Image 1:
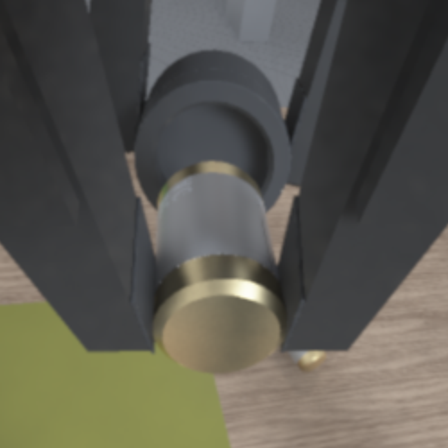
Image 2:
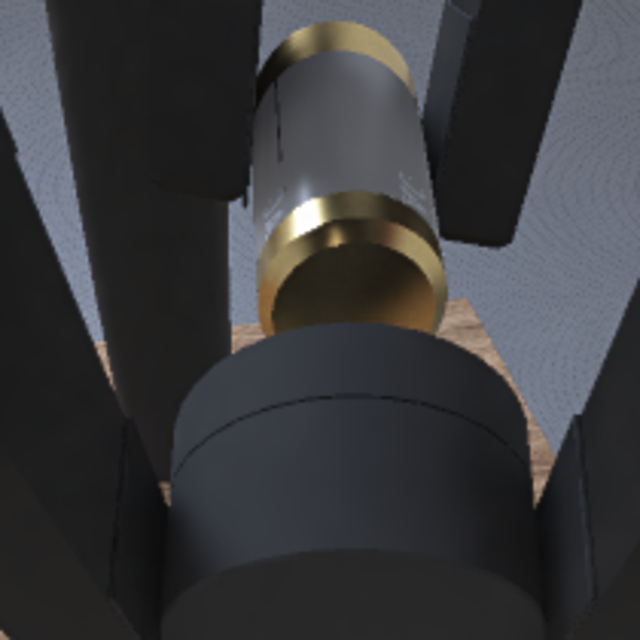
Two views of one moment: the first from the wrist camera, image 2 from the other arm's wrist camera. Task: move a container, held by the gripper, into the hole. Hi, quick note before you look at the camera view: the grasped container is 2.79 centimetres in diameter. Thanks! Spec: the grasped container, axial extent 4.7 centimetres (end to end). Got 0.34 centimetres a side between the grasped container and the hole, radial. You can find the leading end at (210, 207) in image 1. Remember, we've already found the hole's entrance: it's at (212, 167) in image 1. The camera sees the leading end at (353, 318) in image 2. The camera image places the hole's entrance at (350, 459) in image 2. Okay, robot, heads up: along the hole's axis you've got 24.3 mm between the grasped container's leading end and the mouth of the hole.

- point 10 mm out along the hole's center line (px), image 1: (212, 183)
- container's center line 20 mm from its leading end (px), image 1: (214, 255)
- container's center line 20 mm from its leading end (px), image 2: (344, 223)
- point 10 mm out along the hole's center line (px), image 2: (350, 400)
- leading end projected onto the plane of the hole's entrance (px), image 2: (354, 457)
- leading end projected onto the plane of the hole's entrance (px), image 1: (210, 165)
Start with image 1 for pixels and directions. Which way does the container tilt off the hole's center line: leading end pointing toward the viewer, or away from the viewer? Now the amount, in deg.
toward, 3°
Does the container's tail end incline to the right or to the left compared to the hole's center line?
right
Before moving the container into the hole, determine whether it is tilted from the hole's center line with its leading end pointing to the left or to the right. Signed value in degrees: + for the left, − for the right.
3
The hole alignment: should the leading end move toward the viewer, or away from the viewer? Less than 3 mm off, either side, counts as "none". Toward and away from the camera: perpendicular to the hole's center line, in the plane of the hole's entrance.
none
